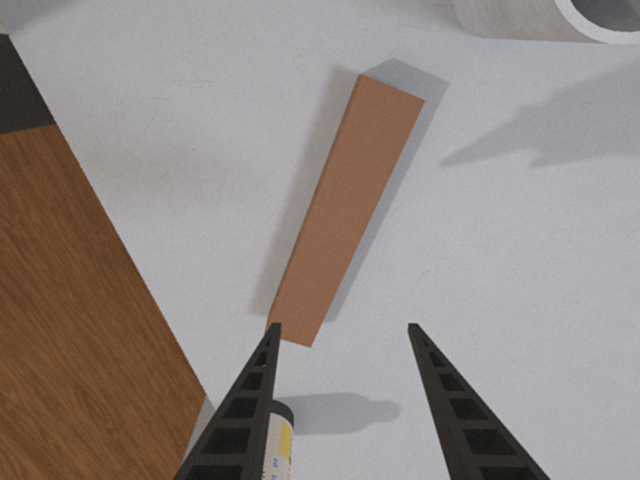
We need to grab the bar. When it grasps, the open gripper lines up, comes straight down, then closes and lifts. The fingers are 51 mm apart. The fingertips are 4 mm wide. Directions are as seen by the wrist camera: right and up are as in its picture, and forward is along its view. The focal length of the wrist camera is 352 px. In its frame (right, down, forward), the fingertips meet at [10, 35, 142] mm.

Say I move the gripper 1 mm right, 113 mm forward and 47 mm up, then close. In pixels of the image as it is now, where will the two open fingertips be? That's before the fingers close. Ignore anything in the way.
[299, 223] and [369, 224]

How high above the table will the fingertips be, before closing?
5 mm

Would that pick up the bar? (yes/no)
yes
